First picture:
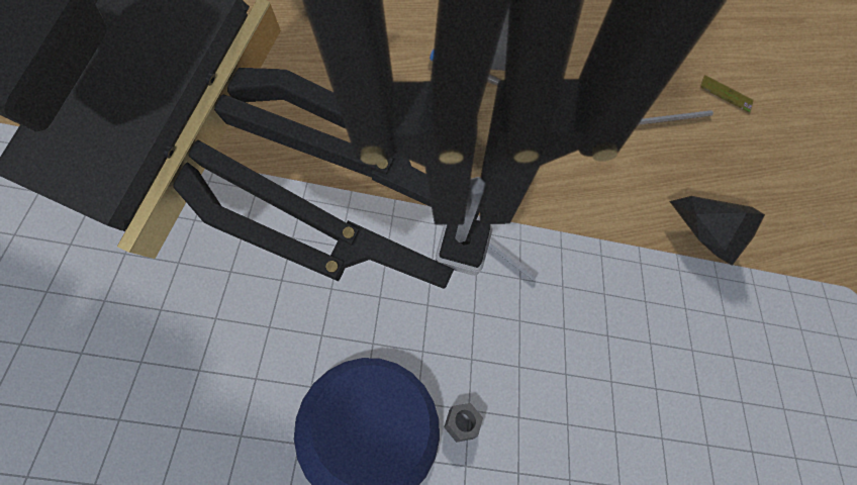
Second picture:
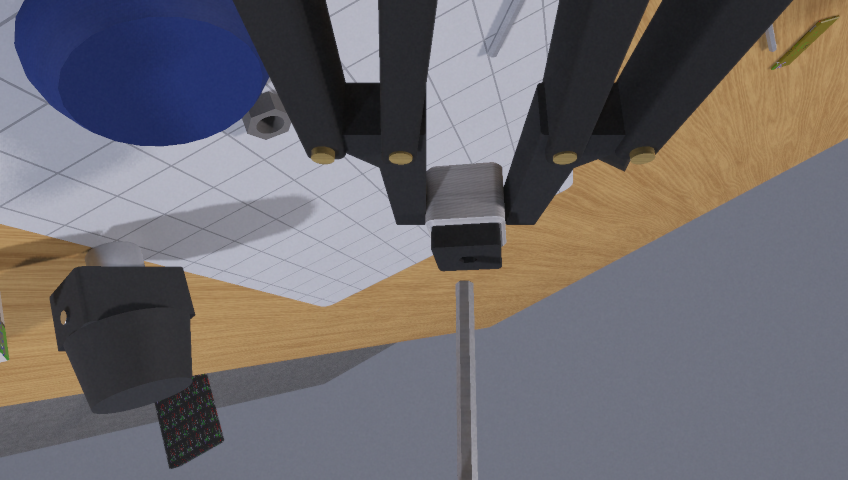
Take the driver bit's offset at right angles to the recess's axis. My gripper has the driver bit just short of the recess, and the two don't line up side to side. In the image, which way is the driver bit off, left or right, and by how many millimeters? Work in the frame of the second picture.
Left, 1 mm

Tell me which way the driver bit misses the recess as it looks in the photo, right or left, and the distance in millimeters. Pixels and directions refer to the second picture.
Left, 1 millimeter

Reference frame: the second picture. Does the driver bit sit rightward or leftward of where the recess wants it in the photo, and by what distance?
Leftward, 1 mm

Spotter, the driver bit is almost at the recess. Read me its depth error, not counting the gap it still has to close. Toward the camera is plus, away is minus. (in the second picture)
+2 mm

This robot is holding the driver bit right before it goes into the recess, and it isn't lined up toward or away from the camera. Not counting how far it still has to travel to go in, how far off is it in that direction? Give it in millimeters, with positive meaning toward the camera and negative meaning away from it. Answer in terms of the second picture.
+2 mm
